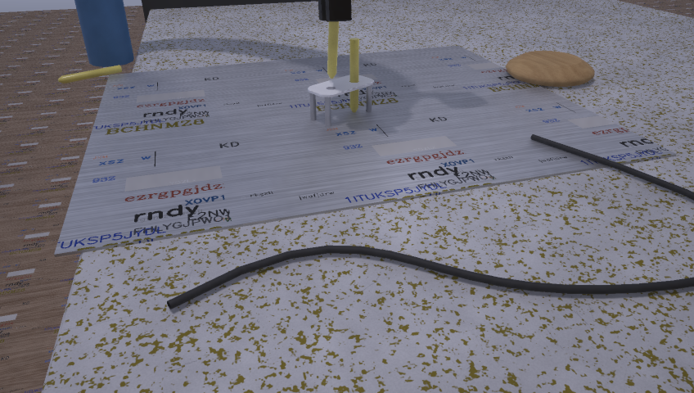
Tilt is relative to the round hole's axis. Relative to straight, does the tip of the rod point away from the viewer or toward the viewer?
away
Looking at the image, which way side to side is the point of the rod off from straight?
Left
